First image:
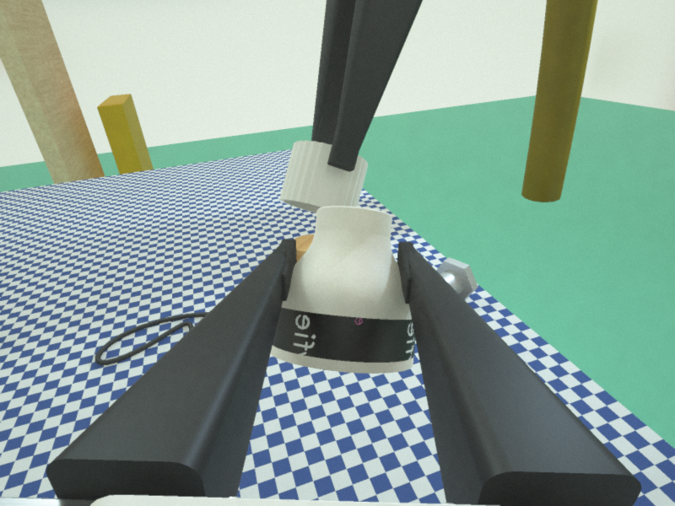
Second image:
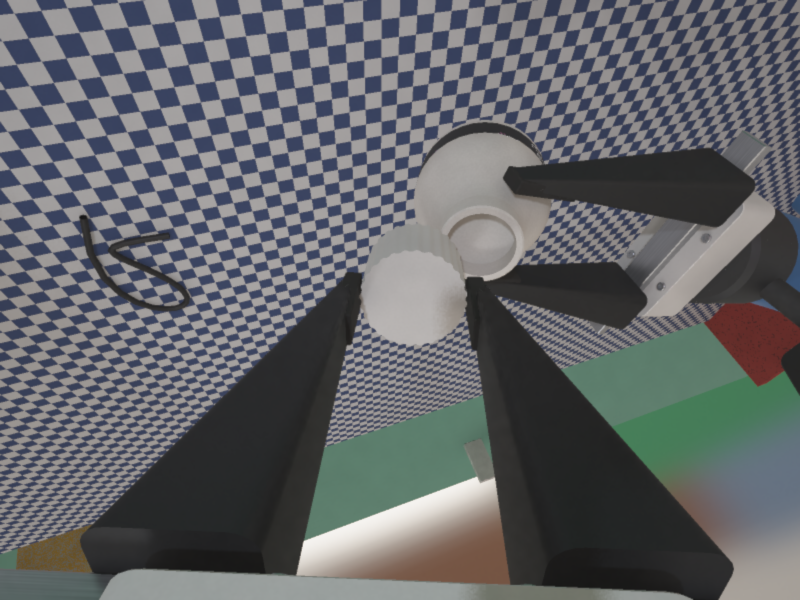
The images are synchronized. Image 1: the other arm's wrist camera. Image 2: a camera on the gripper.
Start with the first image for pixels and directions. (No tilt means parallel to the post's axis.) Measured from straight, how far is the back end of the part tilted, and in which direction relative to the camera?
3°, toward the camera
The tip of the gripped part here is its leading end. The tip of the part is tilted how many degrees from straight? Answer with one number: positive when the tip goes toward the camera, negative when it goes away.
-3°
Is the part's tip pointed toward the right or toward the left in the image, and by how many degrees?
Toward the left, 9°
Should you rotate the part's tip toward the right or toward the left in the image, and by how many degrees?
Toward the right, 9°
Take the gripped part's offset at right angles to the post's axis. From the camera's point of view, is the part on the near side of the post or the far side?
The far side.
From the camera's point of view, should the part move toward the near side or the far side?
Toward the near side.
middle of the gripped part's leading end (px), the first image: (316, 209)
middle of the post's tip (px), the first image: (354, 213)
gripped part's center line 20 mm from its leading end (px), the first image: (326, 171)
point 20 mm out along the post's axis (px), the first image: (358, 169)
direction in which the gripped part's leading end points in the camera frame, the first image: [-0.25, 0.97, 0.00]
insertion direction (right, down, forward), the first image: [-0.09, 0.99, -0.05]
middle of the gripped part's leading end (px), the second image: (414, 268)
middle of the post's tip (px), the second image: (480, 246)
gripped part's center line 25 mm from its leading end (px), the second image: (413, 296)
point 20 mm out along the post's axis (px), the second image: (480, 272)
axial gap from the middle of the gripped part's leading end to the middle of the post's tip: 3 mm
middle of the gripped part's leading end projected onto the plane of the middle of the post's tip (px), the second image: (415, 264)
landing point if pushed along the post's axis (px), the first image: (316, 216)
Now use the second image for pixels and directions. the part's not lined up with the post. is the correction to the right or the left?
to the right
